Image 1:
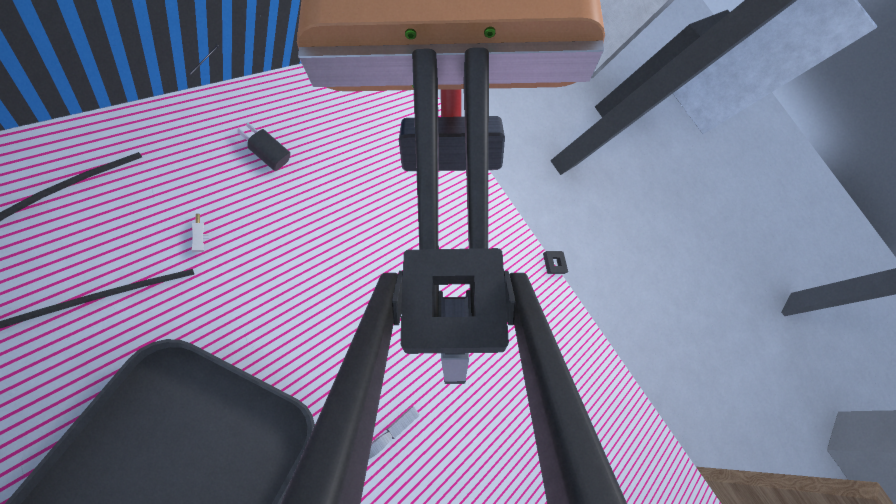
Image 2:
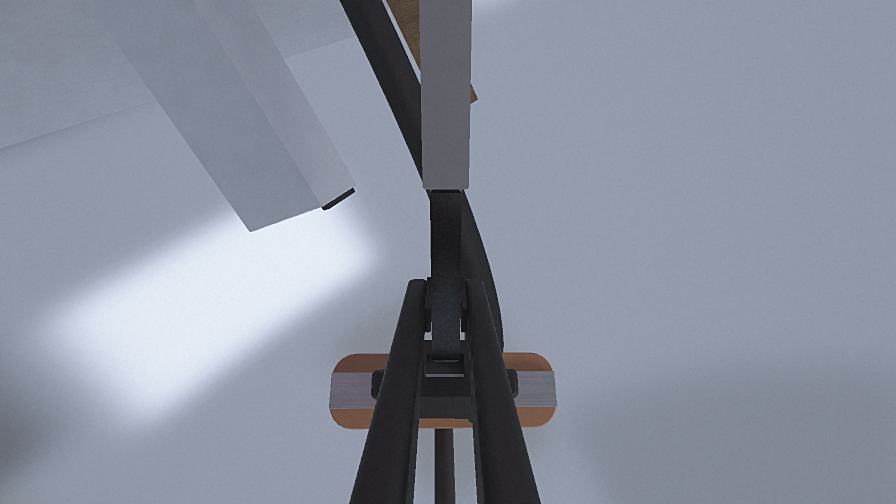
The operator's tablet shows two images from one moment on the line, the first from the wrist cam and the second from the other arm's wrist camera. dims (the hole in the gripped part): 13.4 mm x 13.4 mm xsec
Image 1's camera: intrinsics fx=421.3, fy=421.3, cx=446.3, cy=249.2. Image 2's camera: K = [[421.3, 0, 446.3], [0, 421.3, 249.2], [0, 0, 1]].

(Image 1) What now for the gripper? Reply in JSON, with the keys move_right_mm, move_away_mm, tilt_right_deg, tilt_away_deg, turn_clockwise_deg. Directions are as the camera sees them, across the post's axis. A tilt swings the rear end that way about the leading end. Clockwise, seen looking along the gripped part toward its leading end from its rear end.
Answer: {"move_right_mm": 0.4, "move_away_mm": -0.6, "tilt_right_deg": 0, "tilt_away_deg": 0, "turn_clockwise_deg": 0}
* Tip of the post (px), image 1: (454,308)
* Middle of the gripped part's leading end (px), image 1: (453,303)
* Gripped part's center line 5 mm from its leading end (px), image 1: (453,299)
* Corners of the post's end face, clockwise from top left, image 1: (445,299), (464,298), (464,317), (445,318)
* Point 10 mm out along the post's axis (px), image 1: (454,299)
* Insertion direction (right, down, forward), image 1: [0.02, 0.42, 0.91]
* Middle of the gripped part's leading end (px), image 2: (444,364)
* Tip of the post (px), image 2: (445,355)
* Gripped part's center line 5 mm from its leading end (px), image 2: (444,377)
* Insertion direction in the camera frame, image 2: [0.00, -0.95, -0.32]
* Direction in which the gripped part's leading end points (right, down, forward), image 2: [0.00, -0.95, -0.32]
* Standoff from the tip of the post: 3.0 mm
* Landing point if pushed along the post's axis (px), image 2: (444,357)
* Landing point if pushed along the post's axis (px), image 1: (453,306)
